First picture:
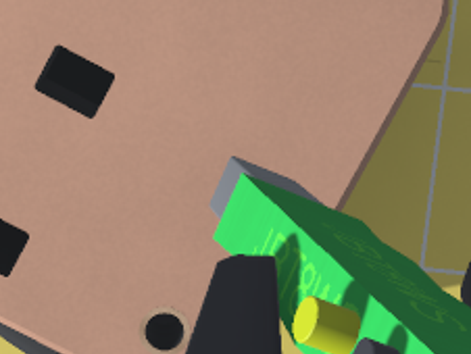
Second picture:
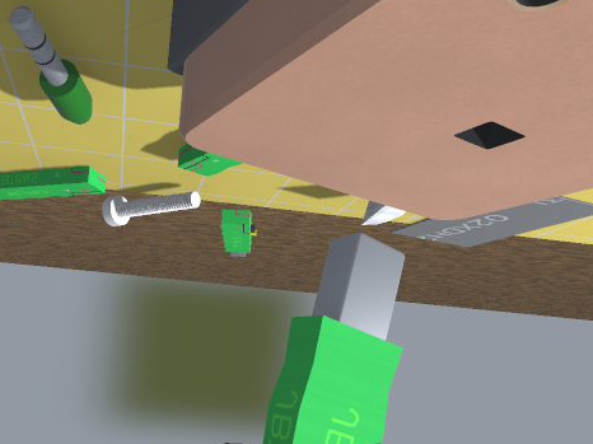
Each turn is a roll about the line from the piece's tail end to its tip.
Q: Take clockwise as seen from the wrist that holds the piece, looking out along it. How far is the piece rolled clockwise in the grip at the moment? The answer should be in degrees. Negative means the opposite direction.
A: 24
